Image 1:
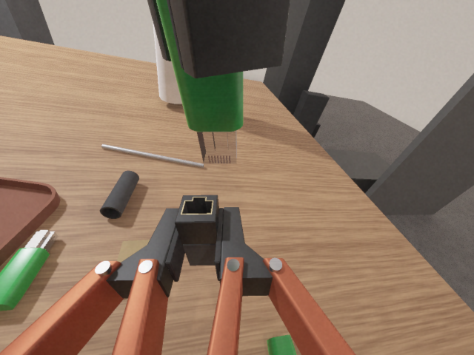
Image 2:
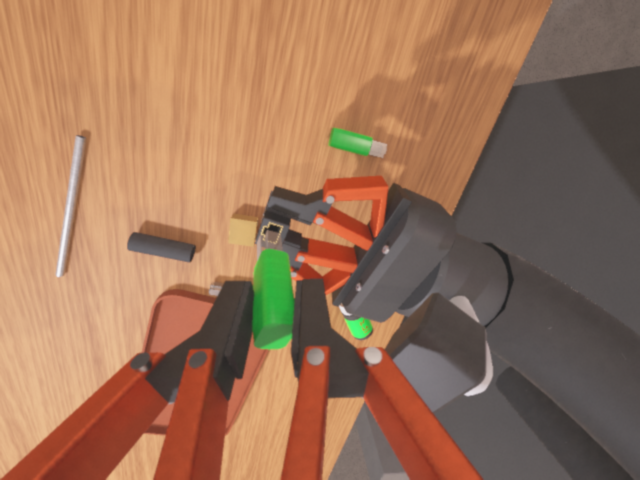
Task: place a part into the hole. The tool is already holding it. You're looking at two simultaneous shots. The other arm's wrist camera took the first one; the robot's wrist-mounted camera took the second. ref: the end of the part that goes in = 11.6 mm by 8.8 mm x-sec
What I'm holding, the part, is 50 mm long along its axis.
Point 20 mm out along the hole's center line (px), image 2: (268, 254)
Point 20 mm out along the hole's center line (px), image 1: (189, 170)
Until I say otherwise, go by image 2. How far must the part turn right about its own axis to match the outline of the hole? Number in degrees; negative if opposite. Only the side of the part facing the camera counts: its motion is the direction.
-2.4
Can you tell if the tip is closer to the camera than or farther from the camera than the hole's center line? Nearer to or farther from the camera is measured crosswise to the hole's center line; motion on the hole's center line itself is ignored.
Closer
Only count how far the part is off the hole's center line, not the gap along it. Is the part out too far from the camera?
No
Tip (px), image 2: (270, 240)
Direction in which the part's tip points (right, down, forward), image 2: [-0.19, -0.63, 0.76]
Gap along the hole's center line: 23.9 mm
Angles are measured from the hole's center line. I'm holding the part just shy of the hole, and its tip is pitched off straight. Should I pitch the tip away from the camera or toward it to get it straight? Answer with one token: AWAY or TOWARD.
AWAY
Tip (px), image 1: (220, 157)
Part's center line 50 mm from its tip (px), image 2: (275, 337)
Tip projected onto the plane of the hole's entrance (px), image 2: (275, 216)
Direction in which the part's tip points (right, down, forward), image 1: [0.02, 0.66, 0.75]
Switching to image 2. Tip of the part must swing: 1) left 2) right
2
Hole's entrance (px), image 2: (272, 233)
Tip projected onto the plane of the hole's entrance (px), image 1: (224, 203)
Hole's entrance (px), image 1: (197, 207)
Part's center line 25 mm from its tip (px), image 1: (212, 86)
